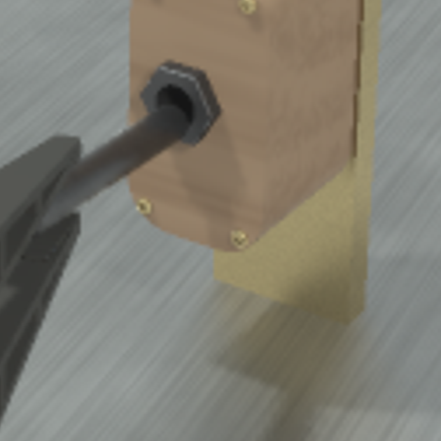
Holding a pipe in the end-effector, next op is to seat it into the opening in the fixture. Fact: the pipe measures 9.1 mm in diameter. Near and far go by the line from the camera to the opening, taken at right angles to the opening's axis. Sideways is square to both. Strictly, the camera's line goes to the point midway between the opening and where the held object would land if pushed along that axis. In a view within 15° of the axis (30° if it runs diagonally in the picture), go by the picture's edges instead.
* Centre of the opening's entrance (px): (175, 106)
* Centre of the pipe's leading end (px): (170, 123)
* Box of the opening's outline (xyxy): [155, 84, 194, 129]
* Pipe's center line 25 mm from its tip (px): (130, 149)
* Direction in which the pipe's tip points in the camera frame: [0.30, -0.06, 0.95]
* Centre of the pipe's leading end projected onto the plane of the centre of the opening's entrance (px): (173, 121)
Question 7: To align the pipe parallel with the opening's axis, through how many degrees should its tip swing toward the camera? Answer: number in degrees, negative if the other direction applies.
+17
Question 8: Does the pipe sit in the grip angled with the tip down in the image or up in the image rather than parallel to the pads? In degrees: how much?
12° down
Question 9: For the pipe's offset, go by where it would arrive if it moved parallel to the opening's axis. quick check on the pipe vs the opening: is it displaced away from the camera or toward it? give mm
away from the camera, 3 mm
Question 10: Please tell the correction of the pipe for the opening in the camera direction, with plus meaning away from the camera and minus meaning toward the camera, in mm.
-3 mm
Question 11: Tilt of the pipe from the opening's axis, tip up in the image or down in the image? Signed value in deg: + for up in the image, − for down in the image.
-1
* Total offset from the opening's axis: 4 mm
